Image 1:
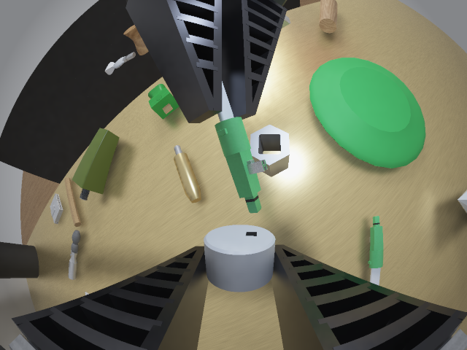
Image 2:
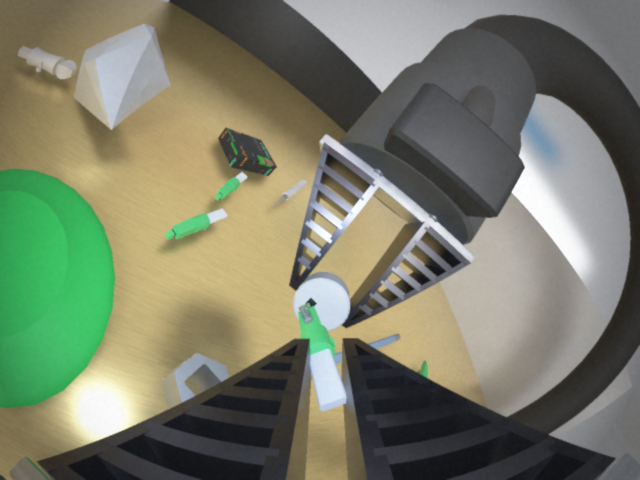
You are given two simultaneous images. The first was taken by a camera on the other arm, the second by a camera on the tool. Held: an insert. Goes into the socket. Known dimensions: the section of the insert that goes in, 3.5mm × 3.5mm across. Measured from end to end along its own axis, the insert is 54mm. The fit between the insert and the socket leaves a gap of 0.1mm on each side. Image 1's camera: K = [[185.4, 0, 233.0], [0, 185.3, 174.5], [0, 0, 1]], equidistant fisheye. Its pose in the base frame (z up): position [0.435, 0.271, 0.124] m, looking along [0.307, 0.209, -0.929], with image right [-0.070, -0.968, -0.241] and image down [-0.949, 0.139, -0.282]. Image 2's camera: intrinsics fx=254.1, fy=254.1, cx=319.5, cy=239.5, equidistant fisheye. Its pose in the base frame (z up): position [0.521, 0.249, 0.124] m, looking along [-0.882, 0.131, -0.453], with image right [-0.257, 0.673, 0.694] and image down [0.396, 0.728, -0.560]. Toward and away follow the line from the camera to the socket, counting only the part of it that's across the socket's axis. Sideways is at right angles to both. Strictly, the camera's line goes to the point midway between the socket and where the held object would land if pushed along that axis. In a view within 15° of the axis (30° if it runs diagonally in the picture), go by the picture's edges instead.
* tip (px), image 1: (255, 211)
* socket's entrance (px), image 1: (251, 233)
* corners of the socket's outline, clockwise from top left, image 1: (246, 232), (256, 232), (256, 235), (246, 235)
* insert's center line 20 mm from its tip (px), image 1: (239, 158)
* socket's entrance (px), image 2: (311, 303)
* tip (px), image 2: (306, 306)
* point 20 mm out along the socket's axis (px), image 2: (304, 319)
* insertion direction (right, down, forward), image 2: [0.08, -0.07, 0.99]
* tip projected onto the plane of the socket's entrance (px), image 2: (309, 300)
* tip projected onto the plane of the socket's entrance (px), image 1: (255, 234)

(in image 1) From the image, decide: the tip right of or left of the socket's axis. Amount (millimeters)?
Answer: right, 2 mm

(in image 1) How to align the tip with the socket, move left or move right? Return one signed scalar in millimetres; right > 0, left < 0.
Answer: -2

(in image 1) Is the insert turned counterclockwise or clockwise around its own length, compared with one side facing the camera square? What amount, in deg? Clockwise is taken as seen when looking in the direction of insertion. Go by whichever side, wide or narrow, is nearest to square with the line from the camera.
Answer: Can't tell exactly from this view: somewhere between 63° clockwise and 15° clockwise. I'd look again from closer, or from another side.

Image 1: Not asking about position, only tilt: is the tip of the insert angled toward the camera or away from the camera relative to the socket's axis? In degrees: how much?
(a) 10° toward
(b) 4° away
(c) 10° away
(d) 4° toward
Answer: b

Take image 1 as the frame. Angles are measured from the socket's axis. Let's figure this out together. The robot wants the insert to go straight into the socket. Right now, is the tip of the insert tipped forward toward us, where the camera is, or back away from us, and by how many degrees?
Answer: Back away from us, 4 degrees.

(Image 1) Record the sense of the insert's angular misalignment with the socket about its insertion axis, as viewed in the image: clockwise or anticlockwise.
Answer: clockwise

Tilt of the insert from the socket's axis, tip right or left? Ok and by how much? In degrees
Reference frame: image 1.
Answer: right, 16°

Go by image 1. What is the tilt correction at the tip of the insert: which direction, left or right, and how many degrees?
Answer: Left, 16°

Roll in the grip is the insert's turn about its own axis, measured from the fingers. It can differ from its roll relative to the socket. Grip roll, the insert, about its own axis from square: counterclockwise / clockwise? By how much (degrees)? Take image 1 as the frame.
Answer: Can't tell exactly from this view: probably between 14° counterclockwise and 46° counterclockwise. I'd look again from closer, or from another side.
